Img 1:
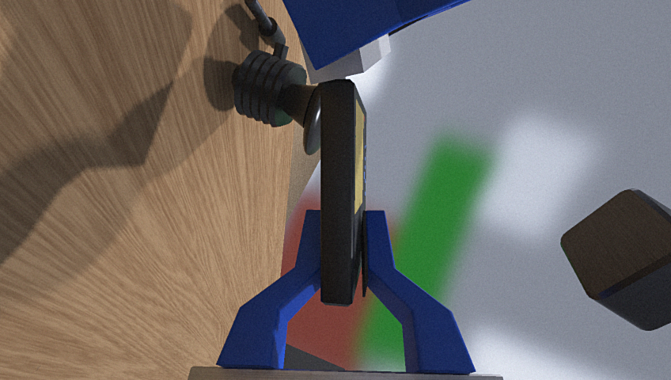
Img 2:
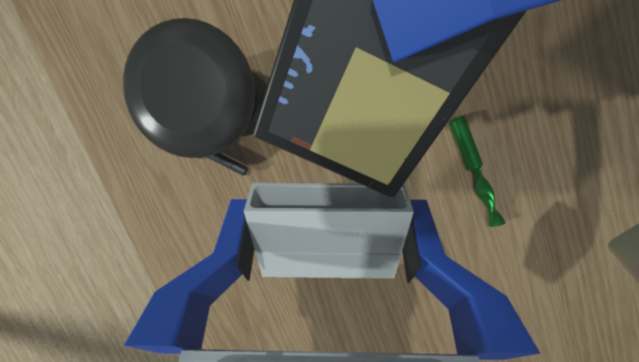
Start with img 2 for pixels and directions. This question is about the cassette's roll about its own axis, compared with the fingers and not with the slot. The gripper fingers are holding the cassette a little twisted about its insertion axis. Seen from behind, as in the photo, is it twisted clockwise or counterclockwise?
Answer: Counterclockwise

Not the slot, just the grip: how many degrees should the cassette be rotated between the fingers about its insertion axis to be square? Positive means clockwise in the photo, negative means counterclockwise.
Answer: 7.6°

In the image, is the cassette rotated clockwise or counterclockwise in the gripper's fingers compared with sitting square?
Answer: counterclockwise

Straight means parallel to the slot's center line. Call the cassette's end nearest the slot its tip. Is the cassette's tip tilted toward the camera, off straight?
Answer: Yes.

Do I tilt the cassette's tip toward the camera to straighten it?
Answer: No.

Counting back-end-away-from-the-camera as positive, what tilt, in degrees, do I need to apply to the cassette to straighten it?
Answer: -7.3 degrees

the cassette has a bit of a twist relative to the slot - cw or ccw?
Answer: cw

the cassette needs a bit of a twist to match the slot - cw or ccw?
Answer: ccw

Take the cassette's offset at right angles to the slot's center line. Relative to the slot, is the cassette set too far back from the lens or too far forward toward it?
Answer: Too far back from the lens, 6.7 mm.

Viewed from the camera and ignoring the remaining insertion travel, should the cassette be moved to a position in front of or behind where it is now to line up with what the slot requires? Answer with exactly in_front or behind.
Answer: in_front

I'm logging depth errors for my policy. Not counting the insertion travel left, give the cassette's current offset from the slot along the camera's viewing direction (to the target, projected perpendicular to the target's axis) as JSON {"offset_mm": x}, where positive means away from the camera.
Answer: {"offset_mm": 6.7}

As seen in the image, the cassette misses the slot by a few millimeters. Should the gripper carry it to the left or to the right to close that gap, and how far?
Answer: To the right, 0.9 mm

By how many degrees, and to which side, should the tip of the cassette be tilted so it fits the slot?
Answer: 23.4° to the right

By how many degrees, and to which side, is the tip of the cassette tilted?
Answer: 23.4° to the left

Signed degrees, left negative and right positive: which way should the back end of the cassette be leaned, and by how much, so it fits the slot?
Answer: -23.4°
